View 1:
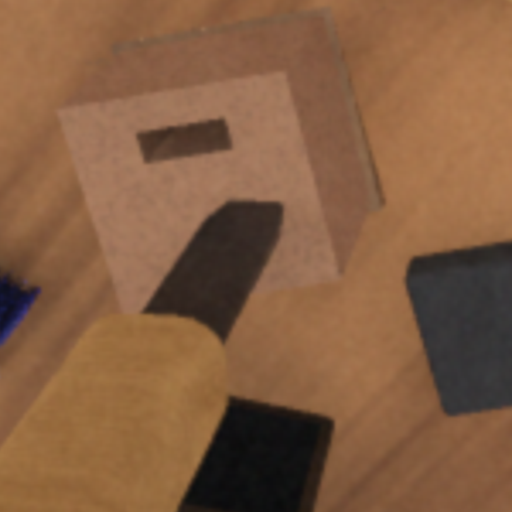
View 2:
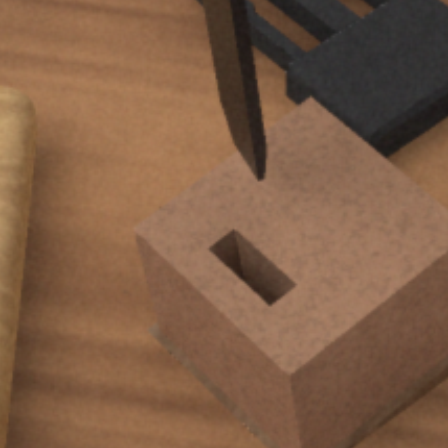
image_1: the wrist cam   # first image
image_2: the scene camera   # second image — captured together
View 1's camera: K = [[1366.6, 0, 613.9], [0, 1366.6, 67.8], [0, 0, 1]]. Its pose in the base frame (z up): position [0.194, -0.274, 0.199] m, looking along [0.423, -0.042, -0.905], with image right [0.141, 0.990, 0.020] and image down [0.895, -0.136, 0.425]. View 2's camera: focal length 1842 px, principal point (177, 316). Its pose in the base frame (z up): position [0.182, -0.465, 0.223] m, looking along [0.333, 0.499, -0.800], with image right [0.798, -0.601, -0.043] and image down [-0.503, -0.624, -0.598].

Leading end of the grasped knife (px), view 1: (257, 203)
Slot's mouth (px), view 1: (184, 140)
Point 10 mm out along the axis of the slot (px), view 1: (162, 168)
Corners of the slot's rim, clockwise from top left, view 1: (135, 132), (225, 117), (234, 149), (144, 164)
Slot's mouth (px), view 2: (252, 266)
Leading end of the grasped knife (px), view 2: (249, 161)
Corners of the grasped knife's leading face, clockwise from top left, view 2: (234, 143), (240, 141), (264, 179), (258, 181)
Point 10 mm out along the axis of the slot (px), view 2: (244, 224)
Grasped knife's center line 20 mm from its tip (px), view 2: (233, 66)
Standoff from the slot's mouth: 6.2 mm
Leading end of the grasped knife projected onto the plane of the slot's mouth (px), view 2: (253, 188)
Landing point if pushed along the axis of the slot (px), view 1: (268, 185)
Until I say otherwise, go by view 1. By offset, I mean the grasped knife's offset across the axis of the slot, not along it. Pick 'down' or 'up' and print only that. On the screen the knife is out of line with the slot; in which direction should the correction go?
up
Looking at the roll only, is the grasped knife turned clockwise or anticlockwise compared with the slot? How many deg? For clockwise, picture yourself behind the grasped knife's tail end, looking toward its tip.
14° clockwise
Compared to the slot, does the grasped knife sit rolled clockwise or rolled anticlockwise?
Clockwise
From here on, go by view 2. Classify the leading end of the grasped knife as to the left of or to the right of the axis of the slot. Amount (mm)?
2.0 mm right
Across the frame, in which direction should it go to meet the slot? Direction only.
left
